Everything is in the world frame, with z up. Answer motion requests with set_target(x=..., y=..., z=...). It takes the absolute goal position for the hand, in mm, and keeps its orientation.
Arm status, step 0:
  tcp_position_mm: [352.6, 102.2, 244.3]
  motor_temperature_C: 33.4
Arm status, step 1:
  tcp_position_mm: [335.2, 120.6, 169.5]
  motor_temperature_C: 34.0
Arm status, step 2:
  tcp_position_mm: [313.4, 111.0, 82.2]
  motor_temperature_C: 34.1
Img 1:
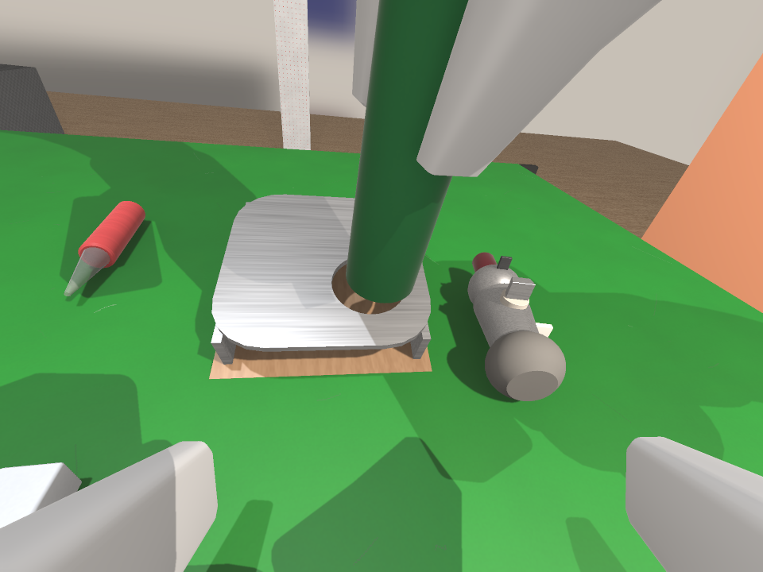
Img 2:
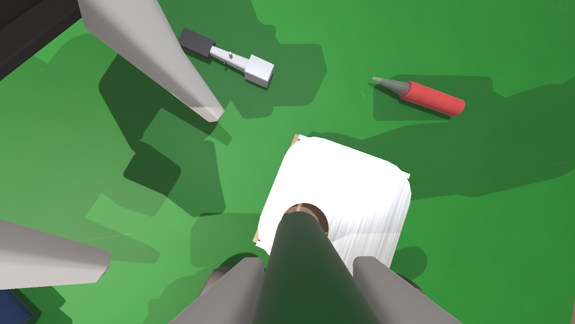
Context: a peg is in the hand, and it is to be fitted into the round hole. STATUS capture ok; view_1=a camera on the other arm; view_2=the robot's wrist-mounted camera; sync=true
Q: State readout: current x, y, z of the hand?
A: [313.4, 111.0, 82.2]
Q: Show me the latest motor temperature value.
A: 34.1 C
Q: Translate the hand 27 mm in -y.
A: set_target(x=313.4, y=84.0, z=82.2)
